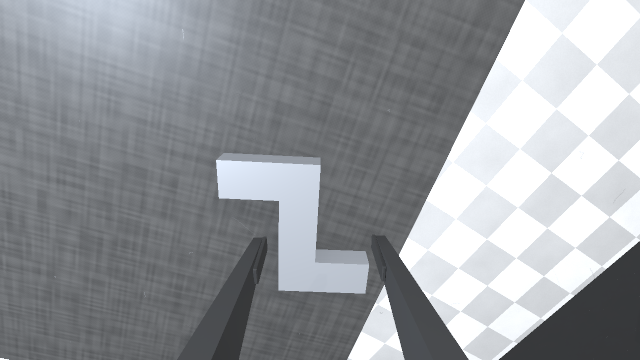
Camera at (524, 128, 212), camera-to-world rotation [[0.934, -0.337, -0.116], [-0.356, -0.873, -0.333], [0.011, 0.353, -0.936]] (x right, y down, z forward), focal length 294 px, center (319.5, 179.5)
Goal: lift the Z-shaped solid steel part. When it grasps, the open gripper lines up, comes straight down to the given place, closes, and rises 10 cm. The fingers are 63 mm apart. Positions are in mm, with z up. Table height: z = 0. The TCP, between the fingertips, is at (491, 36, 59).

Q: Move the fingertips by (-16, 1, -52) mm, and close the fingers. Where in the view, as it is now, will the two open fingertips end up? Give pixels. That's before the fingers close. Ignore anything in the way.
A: (258, 211) and (339, 209)

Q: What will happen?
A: It's held firmly, and lifts cleanly.

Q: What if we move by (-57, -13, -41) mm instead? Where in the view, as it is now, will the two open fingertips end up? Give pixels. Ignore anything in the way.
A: (215, 249) and (297, 248)

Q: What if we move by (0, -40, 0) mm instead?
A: (292, 292) and (389, 290)
